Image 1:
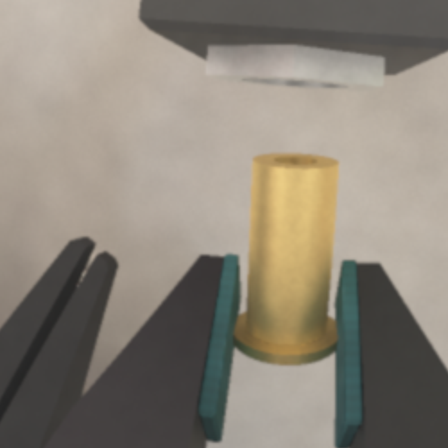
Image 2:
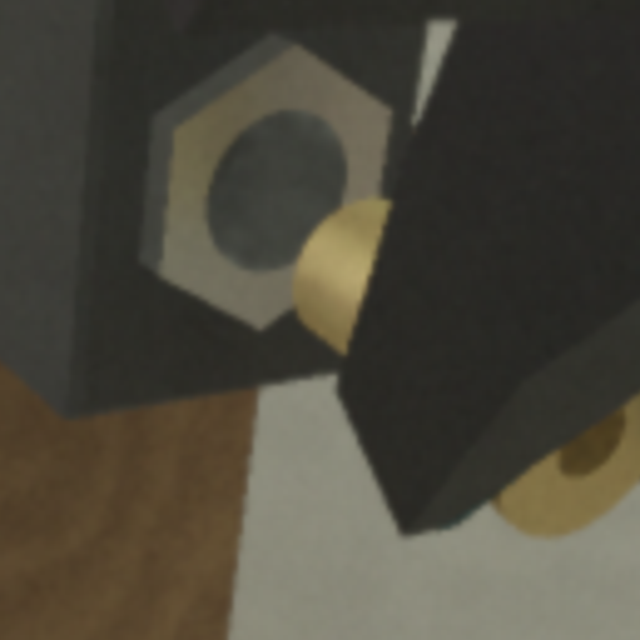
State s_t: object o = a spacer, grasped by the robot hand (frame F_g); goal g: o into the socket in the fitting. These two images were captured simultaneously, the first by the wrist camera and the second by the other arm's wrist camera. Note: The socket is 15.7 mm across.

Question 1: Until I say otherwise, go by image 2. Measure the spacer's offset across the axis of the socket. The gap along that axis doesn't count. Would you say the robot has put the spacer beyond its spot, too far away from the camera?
Yes
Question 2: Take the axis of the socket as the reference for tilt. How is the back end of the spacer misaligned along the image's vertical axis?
Tilted down
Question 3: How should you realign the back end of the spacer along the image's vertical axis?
Tilt it up
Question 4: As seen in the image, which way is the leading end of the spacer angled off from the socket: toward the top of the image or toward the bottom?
top
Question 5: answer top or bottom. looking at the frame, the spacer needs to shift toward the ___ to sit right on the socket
top
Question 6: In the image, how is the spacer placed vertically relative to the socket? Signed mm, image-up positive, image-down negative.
-2 mm
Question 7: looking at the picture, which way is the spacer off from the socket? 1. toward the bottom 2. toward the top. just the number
1
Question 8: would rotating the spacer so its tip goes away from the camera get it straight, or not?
yes
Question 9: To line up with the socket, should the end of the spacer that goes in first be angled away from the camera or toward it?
away
